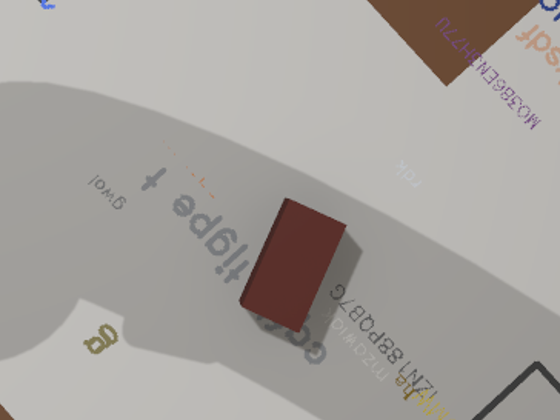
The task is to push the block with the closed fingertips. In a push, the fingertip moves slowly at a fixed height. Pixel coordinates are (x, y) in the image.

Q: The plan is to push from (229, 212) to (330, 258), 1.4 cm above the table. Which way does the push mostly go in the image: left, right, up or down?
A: right

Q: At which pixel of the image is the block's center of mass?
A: (291, 263)

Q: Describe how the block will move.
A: It slides, and turns clockwise by about 45° (seen from above).
